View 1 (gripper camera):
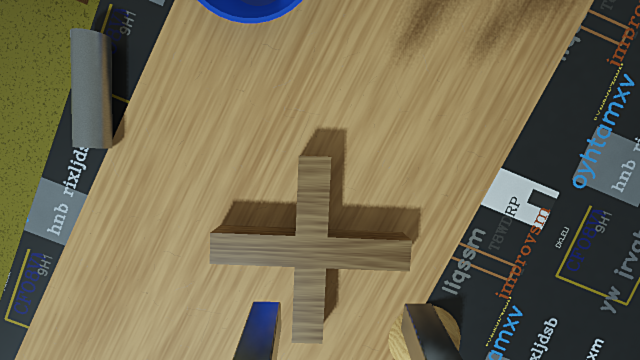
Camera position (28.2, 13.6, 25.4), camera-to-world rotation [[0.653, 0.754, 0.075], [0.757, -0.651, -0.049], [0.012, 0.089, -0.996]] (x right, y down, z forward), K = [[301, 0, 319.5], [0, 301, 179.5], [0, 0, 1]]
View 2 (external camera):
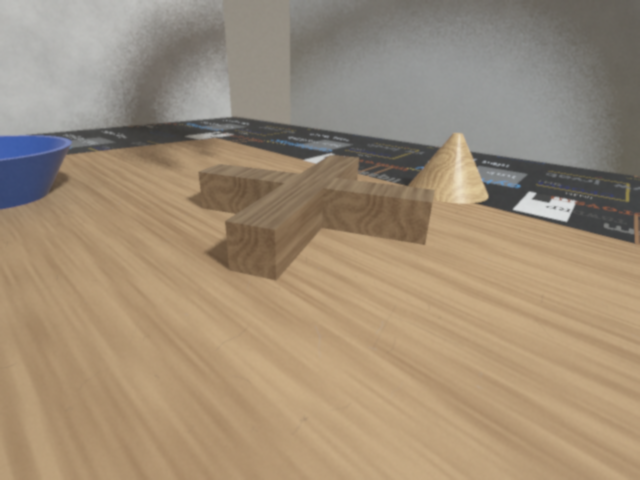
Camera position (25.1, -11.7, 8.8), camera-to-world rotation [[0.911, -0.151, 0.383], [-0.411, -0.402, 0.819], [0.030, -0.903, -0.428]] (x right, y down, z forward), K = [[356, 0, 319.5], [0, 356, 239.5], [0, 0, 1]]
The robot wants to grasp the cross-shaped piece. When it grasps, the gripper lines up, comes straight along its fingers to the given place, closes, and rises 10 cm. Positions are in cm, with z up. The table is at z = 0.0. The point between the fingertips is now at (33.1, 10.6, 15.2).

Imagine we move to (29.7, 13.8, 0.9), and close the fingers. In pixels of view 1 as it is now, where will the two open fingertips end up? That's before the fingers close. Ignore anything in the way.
(303, 165) and (356, 166)

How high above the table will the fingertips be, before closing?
0.9 cm

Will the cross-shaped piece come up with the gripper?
No.
